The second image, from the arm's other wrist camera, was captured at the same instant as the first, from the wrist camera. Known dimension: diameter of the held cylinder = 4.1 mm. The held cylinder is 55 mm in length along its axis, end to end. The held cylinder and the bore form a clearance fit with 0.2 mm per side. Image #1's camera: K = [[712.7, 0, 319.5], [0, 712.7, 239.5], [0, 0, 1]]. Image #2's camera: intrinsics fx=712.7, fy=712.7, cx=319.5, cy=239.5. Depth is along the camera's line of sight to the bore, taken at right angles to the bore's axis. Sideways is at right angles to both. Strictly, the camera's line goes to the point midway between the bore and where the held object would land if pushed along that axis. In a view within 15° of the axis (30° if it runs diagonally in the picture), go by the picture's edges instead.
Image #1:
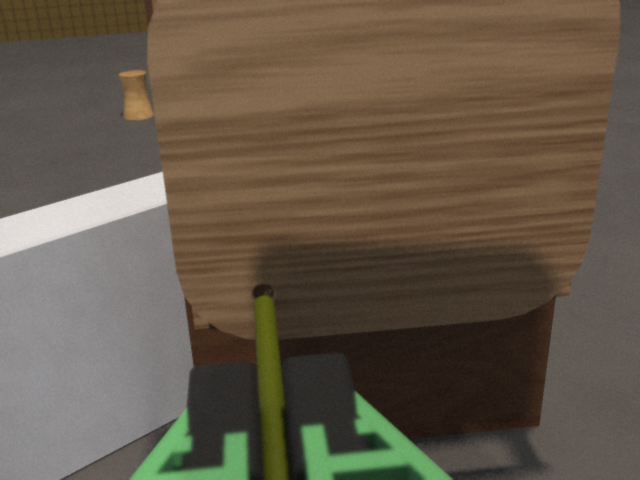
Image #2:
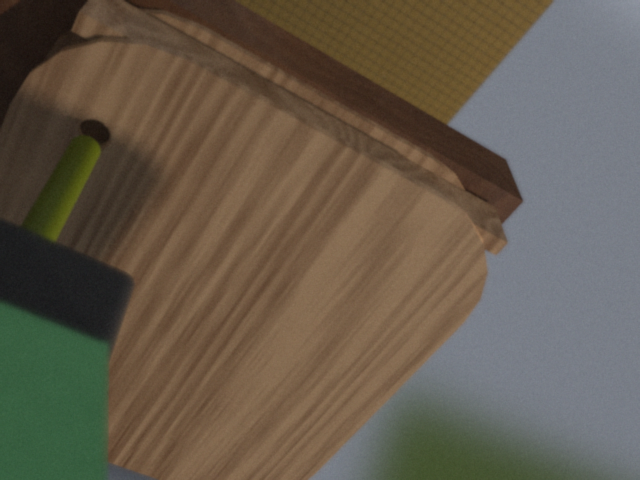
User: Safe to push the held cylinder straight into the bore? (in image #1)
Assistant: Yes. It's lined up and straight, so push it straight in.
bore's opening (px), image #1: (263, 294)
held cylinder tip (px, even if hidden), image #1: (264, 303)
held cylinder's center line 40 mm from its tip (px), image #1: (274, 437)
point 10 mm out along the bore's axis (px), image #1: (265, 320)
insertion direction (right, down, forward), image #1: [-0.11, -0.43, 0.90]
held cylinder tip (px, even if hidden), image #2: (86, 146)
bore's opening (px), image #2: (92, 134)
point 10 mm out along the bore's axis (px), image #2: (72, 171)
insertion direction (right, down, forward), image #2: [0.00, -0.59, 0.81]
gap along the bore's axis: 0.0036 m
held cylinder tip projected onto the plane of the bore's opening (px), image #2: (92, 134)
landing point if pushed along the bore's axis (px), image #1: (263, 294)
